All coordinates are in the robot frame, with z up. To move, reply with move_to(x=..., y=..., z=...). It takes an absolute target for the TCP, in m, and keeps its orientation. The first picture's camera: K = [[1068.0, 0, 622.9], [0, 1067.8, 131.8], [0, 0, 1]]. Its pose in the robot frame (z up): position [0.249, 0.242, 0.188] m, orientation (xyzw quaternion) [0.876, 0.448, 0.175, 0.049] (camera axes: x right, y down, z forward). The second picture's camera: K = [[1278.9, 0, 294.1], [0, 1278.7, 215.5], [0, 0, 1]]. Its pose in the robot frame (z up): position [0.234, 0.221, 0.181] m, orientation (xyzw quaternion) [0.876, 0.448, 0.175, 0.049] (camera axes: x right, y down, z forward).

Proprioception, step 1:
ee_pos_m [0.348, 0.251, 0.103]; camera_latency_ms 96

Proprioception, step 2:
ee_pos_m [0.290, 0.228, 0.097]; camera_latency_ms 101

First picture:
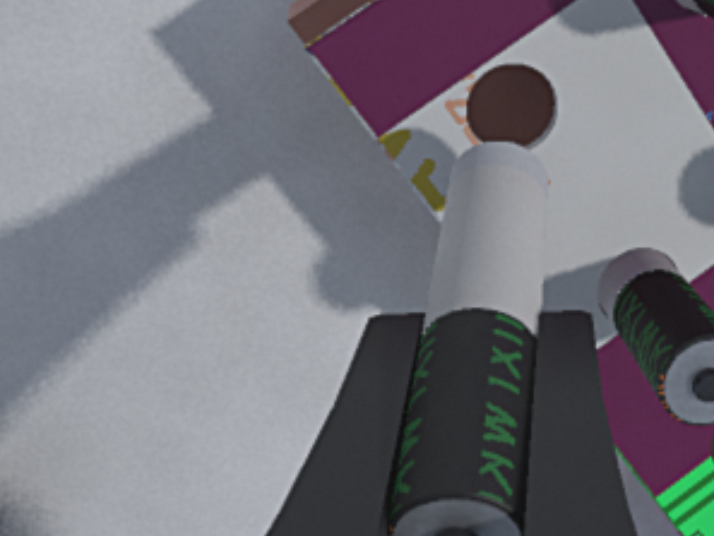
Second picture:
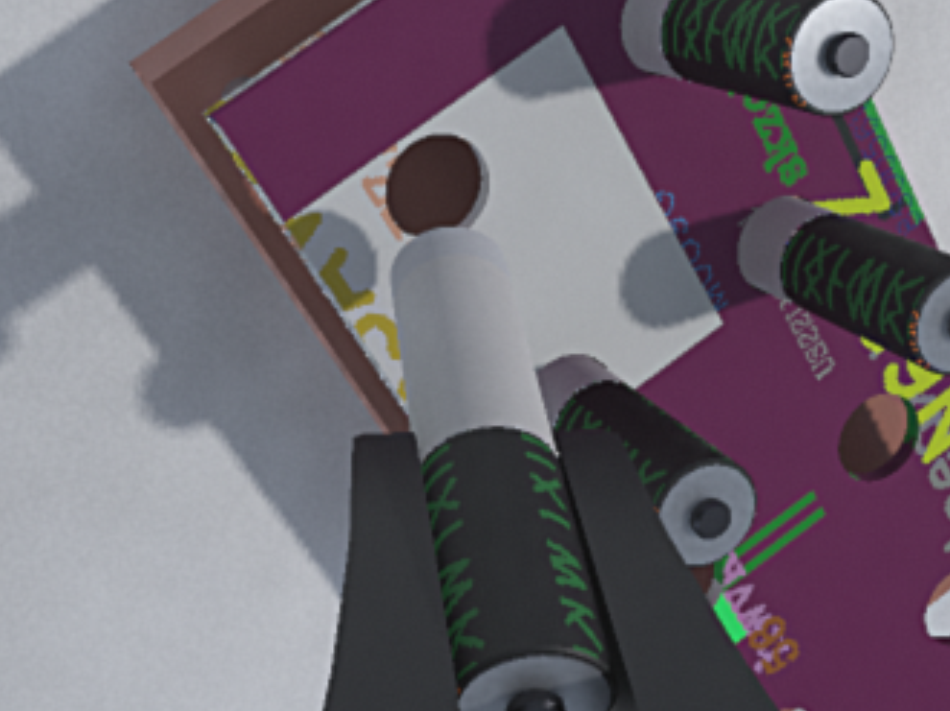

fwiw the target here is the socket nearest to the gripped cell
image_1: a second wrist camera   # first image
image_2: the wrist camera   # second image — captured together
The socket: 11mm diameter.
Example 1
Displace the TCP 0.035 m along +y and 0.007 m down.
move_to(x=0.290, y=0.263, z=0.090)

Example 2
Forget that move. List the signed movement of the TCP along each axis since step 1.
[-0.058, -0.023, -0.006]
